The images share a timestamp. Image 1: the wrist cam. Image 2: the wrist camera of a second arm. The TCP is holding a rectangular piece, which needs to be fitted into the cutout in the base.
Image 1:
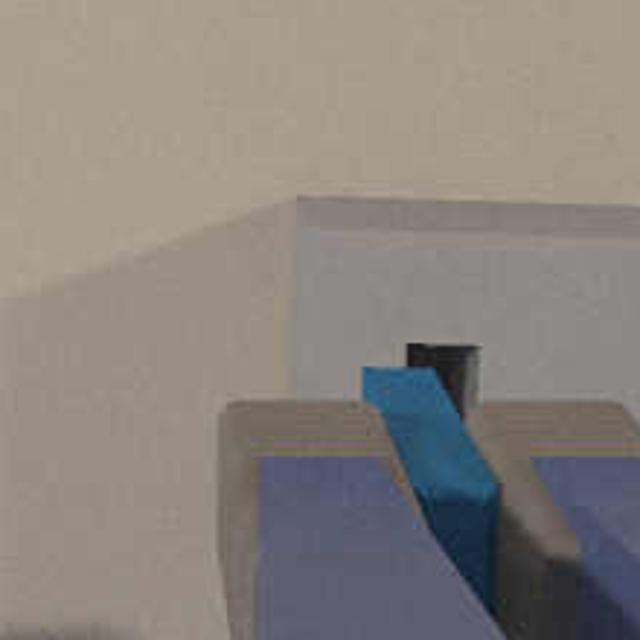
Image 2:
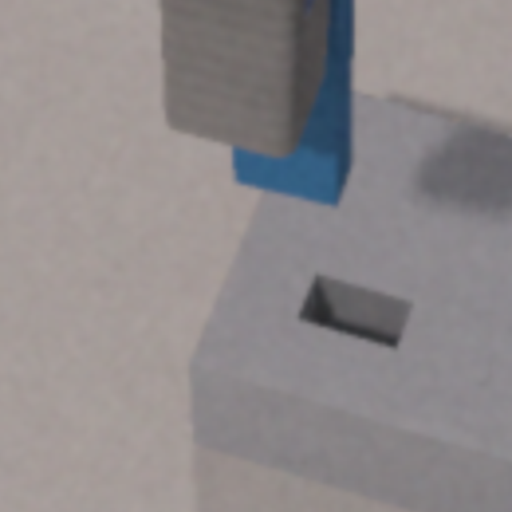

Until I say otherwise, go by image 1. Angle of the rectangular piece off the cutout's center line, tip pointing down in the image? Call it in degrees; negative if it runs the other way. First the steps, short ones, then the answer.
Tip at [396, 433]
30 mm back along its center line: [439, 534]
If it were straight, that would be at [446, 551]
The difference has a component of 17.5 px up in the image
At about 16.18 px/mm, that's 17.5 / 16.18 = 1.1 mm
Its back end leans asin(1.1 / 30) = 2° that way, so its tip points down in the image
Final answer: 2
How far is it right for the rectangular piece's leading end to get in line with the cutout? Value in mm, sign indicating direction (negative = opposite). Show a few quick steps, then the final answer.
Tip at [396, 433], cutout at [440, 409]
Gap along the axis ≈ 29.6 mm
Pushed straight in, it lands at [358, 345]
Its miss has a component of 82.3 px left
Scale that way ≈ 12.42 px/mm
Offset = 82.3 / 12.42 = 6.6 mm
Final answer: 6.6
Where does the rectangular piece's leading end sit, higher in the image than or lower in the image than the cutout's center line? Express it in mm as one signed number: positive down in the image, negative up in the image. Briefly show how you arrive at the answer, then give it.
Tip at [396, 433], cutout at [440, 409]
Gap along the axis ≈ 29.6 mm
Pushed straight in, it lands at [358, 345]
Its miss has a component of 63.7 px up in the image
Scale that way ≈ 12.16 px/mm
Offset = 63.7 / 12.16 = 5.2 mm
Final answer: -5.2
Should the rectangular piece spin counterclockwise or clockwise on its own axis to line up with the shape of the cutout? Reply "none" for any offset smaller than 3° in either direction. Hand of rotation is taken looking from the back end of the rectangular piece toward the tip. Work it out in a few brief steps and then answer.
Across its tip, its midline runs from [370, 433] to [421, 433]
Matched to the cutout, that would run from [370, 432] to [421, 434]
So it's rolled about 2° counterclockwise
Final answer: none
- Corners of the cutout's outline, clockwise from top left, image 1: [406, 343], [480, 345], [473, 475], [400, 473]
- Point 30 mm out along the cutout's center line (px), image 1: [489, 507]
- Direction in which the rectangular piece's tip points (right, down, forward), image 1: [0.02, -0.10, 0.99]
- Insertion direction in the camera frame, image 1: [0.00, -0.14, 0.99]
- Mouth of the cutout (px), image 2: [355, 310]
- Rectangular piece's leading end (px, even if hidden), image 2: [293, 177]
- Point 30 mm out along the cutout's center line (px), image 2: [370, 132]
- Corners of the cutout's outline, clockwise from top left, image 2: [315, 273], [414, 302], [396, 348], [297, 319]
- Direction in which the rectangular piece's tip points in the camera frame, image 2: [0.02, 0.45, 0.89]
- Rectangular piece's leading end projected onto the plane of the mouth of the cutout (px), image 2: [288, 349]
